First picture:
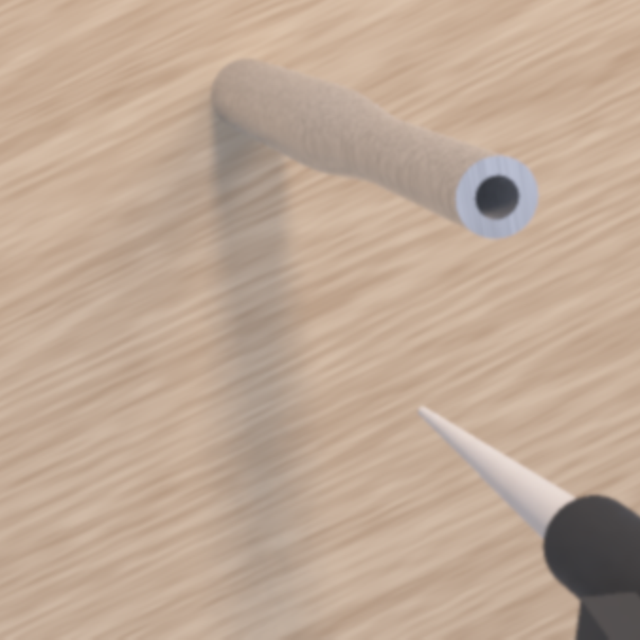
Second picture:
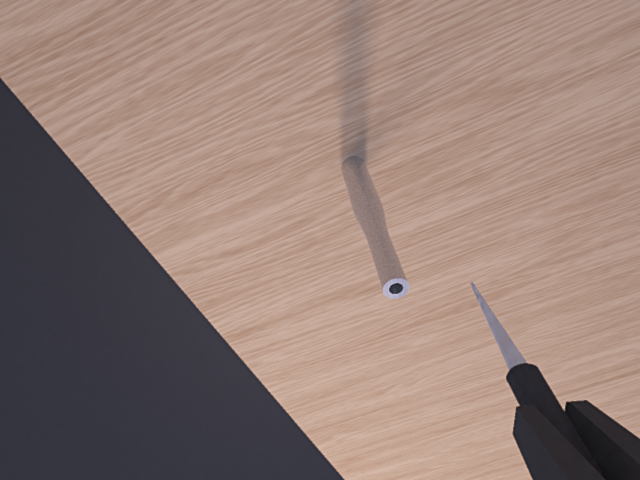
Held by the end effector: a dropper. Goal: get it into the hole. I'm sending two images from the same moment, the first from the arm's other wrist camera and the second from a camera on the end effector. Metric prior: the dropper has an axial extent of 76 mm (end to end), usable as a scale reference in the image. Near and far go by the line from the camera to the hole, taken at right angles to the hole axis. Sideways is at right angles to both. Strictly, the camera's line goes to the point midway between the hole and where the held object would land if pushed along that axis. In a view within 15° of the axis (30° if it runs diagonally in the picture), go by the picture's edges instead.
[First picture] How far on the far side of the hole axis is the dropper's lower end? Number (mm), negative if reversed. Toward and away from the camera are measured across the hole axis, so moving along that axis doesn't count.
-4.9

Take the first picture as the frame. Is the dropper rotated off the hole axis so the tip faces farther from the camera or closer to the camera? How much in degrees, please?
1° farther

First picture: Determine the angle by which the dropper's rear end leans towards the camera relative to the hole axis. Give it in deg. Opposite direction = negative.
1

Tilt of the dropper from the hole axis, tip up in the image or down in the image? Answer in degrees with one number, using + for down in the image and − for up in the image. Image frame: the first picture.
2

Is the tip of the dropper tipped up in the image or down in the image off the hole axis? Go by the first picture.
Down
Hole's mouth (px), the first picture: [497, 197]
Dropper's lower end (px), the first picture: [422, 411]
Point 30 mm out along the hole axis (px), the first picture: [623, 249]
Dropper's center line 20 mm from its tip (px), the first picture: [502, 473]
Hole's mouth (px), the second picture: [396, 288]
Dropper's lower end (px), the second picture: [471, 283]
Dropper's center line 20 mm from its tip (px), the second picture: [496, 327]
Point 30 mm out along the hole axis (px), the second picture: [415, 343]
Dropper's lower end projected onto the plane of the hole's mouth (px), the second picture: [449, 246]
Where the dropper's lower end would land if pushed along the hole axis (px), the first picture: [355, 352]

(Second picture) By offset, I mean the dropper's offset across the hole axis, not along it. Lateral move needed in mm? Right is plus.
-26.6 mm

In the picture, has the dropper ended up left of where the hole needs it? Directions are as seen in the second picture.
No
